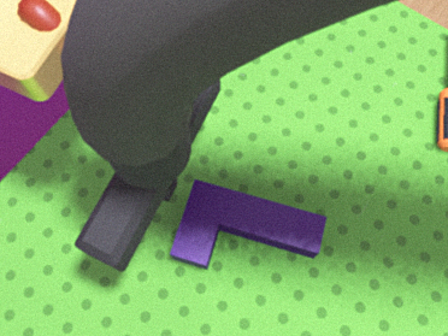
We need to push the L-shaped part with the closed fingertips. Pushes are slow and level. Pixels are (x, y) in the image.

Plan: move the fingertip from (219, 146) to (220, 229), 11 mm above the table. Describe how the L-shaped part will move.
It slides, and turns counterclockwise by about 30° (seen from above).
